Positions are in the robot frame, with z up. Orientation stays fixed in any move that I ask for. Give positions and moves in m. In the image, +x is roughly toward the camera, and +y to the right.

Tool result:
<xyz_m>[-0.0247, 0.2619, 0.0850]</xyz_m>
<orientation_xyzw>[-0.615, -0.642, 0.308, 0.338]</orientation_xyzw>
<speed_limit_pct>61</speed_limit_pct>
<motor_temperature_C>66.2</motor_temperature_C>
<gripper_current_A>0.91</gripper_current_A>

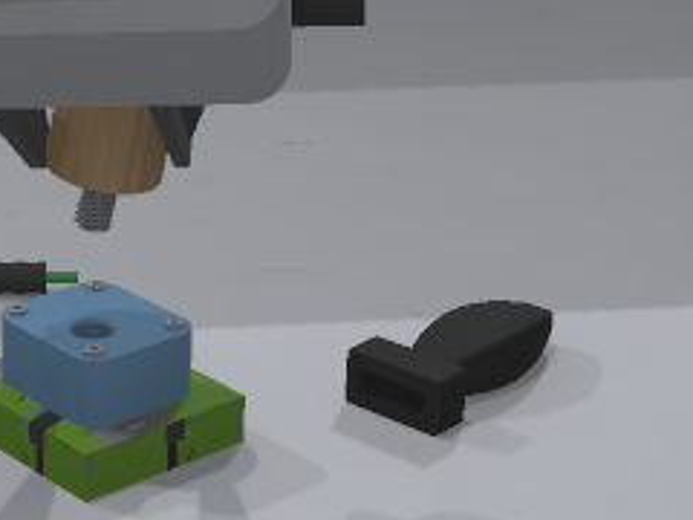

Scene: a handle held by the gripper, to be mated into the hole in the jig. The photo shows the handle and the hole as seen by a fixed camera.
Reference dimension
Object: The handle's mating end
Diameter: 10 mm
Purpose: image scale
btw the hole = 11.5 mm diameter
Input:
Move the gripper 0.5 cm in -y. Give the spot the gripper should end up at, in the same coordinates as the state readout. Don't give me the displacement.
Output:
[-0.0247, 0.2569, 0.0850]
